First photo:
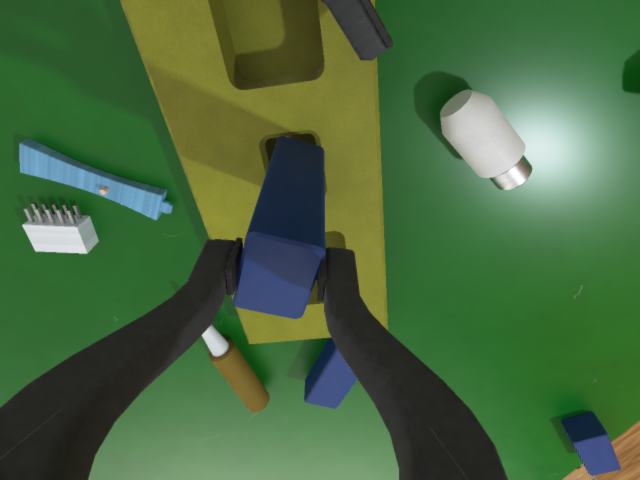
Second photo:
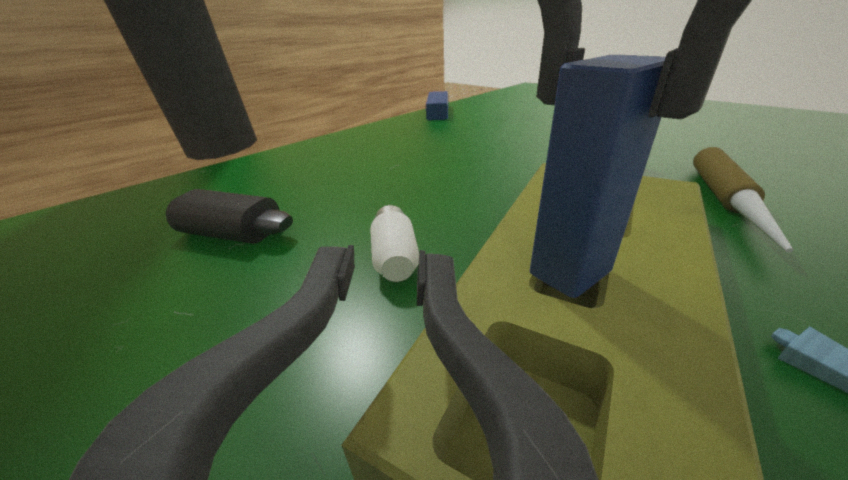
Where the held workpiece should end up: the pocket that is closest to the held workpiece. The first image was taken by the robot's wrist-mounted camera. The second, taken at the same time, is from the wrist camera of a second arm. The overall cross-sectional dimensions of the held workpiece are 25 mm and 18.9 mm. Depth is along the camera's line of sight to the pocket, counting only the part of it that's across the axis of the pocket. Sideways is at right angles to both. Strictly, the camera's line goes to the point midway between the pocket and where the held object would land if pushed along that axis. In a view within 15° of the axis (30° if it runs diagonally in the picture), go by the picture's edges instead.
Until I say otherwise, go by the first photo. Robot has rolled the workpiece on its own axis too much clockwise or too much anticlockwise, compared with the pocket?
clockwise
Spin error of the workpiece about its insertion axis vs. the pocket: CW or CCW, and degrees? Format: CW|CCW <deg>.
CW 23.5
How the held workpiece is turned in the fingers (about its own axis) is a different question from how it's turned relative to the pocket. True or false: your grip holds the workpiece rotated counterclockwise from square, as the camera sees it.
False
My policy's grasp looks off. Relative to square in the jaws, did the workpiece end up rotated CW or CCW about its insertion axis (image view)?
CW
